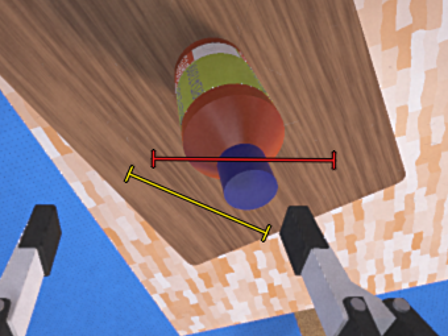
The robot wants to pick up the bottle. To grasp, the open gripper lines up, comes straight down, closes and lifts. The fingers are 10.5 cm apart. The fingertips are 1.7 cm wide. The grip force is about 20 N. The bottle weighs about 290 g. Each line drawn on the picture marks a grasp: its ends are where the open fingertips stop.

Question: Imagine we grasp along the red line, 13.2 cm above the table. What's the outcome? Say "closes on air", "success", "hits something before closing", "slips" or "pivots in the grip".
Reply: success
